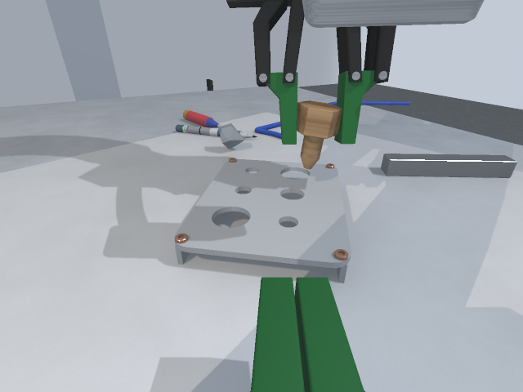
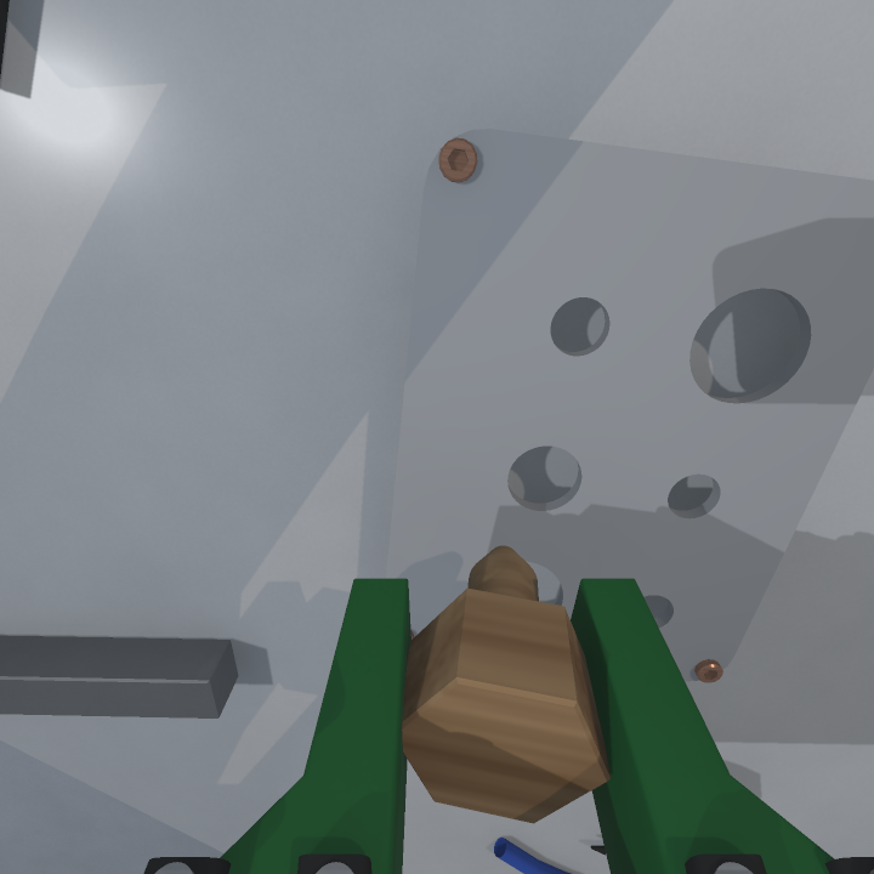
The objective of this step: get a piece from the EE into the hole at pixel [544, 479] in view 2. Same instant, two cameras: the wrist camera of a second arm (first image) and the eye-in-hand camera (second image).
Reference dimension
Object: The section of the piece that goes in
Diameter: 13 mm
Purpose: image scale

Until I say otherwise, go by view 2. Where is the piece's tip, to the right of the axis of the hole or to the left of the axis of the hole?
left

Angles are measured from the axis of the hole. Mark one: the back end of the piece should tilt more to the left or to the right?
right

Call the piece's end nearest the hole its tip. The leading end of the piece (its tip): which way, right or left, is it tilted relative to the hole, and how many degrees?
Right, 6°

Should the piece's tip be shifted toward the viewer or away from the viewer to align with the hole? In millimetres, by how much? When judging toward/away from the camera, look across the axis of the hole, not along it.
toward, 6.4 mm

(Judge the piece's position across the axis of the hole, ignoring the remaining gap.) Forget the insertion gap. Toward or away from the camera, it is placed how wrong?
Too far away from the camera
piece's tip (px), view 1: (307, 167)
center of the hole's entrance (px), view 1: (292, 193)
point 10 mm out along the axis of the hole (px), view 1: (293, 180)
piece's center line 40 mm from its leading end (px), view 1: (319, 108)
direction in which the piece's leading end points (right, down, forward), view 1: [-0.11, 0.87, 0.48]
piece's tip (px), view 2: (503, 556)
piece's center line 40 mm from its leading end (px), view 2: (498, 745)
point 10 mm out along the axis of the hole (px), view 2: (553, 502)
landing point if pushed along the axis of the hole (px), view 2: (496, 515)
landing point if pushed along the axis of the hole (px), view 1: (305, 187)

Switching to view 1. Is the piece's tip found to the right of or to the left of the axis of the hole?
right

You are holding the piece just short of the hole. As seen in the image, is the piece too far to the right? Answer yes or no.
Yes

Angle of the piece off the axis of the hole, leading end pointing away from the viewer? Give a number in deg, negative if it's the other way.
-1
